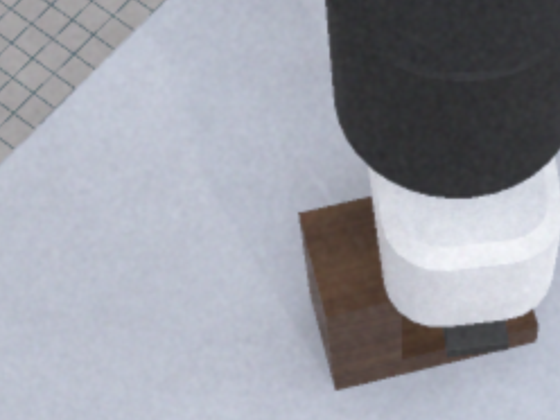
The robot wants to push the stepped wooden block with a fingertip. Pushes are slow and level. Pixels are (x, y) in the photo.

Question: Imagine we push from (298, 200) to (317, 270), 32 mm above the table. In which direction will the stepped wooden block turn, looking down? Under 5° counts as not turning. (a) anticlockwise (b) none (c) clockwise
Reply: a
